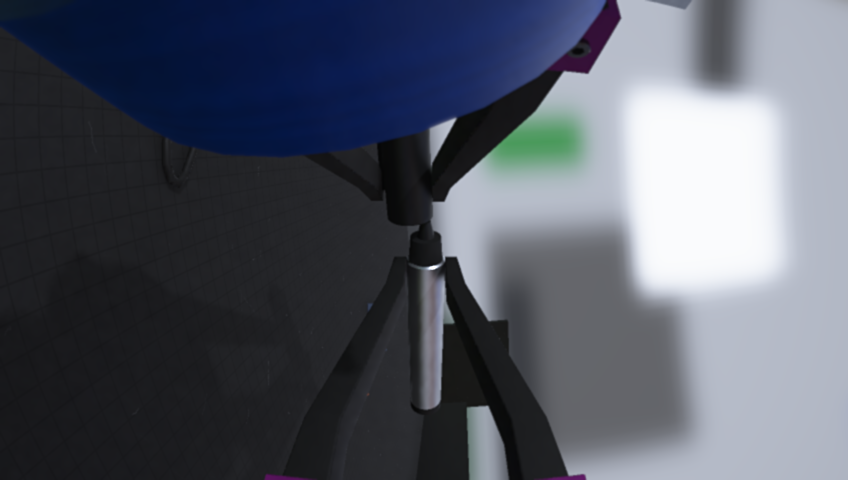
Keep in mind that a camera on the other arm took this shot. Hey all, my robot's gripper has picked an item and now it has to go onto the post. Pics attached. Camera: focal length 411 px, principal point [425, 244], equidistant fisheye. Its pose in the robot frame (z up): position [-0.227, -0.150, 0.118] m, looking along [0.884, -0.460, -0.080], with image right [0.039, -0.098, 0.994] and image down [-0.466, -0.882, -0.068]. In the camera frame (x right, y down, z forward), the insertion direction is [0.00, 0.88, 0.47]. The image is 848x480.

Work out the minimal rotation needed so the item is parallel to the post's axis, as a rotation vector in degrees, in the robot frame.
[2, 0, -1]
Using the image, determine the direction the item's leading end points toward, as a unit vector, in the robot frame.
[0.01, -1.00, -0.06]
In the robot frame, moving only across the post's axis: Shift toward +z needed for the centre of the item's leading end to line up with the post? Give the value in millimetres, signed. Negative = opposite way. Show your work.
Move to the right ≈ 6.3 mm, along [0.06, -0.10, 0.99]
Move further from the camera ≈ -0.5 mm, along [1.00, 0.01, -0.06]
z: 6.3 × 0.99 + -0.5 × -0.06 = 6.3 mm
Final answer: 6.3
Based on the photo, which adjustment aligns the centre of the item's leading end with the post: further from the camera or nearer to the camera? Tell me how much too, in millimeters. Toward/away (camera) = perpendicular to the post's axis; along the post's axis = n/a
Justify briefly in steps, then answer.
Leading end at [410, 216], post at [425, 221]
Gap along the axis ≈ 1.9 mm
Pushed straight on, it lands at [410, 220]
Its miss has a component of 0.5 px further from the camera
Scale that way ≈ 1.01 px/mm
Offset = 0.5 / 1.01 = 0.5 mm
Final answer: 0.5 mm nearer
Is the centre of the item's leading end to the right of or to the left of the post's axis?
Left
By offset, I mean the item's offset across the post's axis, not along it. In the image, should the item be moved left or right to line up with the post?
Right
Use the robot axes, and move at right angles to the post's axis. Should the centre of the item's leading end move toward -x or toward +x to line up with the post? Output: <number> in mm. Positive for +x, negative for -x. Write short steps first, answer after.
Move to the right ≈ 6.3 mm, along [0.06, -0.10, 0.99]
Move further from the camera ≈ -0.5 mm, along [1.00, 0.01, -0.06]
x: 6.3 × 0.06 + -0.5 × 1.0 = -0.1 mm
Final answer: -0.1
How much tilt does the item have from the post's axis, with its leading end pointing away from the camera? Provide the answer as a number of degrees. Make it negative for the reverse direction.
1
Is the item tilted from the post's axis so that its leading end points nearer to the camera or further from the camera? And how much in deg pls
1° further
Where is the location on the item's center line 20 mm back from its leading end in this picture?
[407, 170]
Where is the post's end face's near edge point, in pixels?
[425, 223]
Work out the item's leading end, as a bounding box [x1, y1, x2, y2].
[387, 207, 432, 226]
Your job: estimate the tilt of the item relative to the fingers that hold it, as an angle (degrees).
53
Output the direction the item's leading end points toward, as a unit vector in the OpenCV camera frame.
[0.04, 0.88, 0.48]
